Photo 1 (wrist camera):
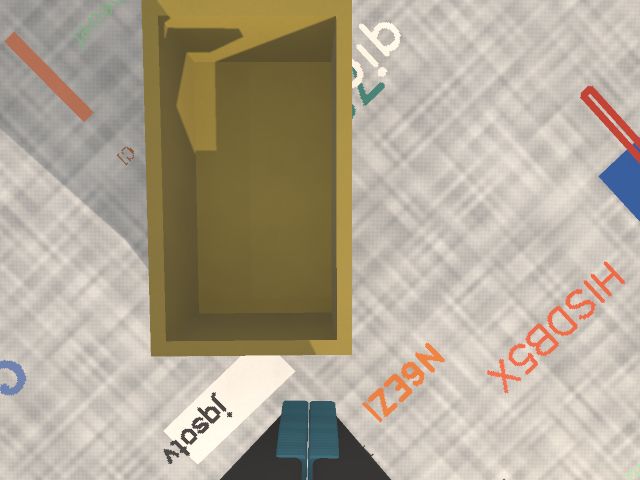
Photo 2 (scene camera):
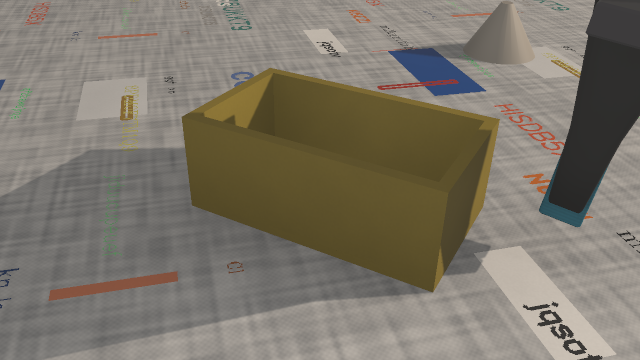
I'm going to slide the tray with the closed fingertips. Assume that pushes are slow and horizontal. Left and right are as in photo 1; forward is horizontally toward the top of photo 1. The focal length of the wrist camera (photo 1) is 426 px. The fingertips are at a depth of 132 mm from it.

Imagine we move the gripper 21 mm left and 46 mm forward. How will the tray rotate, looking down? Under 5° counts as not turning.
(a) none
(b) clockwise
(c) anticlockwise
b
